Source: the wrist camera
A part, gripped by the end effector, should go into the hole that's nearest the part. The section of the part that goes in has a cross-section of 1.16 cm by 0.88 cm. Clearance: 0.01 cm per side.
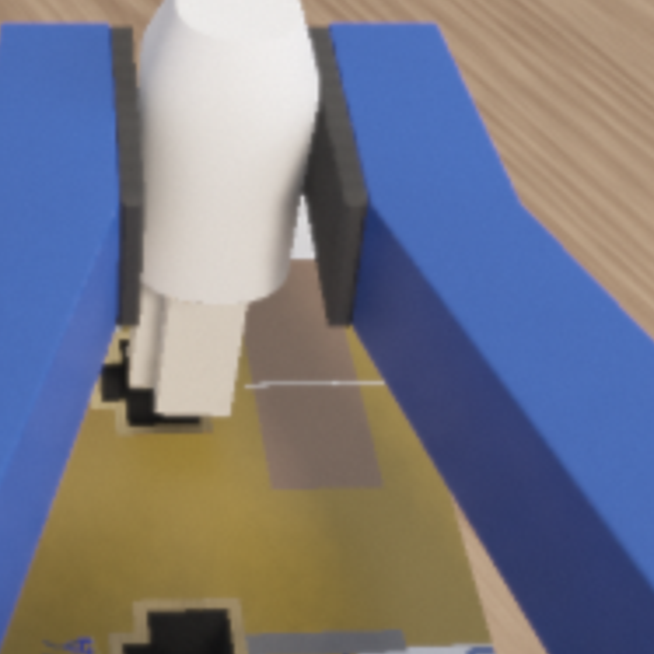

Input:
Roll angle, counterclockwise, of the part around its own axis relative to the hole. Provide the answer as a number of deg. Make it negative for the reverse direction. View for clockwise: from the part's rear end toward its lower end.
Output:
-2
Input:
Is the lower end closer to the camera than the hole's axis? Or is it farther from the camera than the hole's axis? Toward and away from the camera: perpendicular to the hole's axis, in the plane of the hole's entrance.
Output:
closer
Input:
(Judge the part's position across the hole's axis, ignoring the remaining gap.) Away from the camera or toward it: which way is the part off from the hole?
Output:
toward
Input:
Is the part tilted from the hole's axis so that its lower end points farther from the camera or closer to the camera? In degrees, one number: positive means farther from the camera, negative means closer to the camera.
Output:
-1
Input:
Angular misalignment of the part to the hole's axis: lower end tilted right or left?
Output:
left
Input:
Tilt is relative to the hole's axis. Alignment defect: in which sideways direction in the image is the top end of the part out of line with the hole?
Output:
Right
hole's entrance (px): x=158, y=381
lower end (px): x=188, y=372
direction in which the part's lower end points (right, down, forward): [-0.05, 0.81, 0.59]
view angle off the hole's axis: 46°
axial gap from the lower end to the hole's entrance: 3.8 mm
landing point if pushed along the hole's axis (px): x=186, y=401
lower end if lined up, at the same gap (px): x=160, y=351
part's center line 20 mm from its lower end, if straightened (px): x=199, y=201
